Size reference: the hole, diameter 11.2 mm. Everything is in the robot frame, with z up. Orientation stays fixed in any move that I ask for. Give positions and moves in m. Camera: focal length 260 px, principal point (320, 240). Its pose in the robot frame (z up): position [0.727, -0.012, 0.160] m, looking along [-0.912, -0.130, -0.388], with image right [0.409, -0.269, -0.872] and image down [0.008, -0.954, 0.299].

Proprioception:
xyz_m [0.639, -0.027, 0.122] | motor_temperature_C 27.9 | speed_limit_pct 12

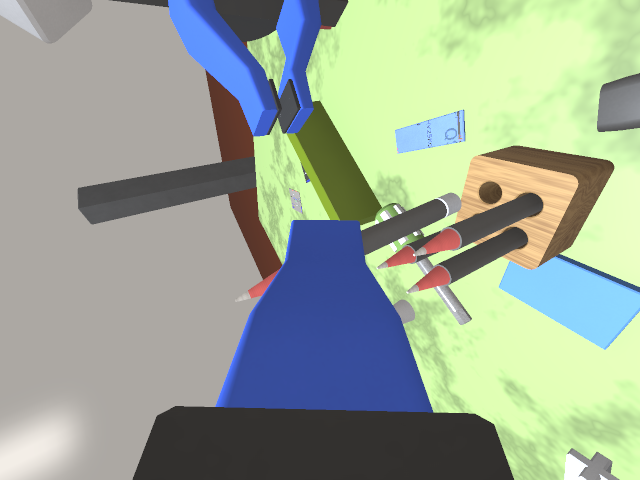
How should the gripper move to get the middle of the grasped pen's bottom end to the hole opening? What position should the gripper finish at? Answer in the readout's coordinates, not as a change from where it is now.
[0.637, -0.029, 0.094]
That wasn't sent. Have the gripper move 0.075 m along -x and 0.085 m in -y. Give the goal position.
[0.564, -0.112, 0.122]
